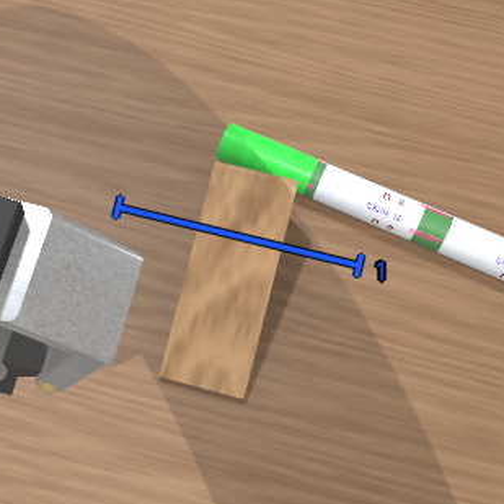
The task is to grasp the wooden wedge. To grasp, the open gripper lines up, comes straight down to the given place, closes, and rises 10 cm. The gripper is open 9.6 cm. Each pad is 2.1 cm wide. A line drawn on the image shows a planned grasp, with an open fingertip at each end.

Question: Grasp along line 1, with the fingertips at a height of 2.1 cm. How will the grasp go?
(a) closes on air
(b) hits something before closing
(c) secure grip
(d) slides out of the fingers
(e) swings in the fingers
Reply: c
